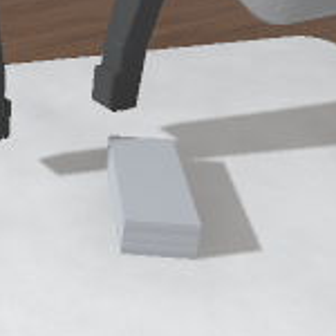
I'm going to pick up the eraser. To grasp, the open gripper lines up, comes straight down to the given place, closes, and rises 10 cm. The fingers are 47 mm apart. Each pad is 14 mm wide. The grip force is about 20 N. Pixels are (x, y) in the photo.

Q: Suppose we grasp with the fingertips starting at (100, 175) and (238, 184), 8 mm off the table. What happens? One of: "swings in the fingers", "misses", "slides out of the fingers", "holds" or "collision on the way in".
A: holds
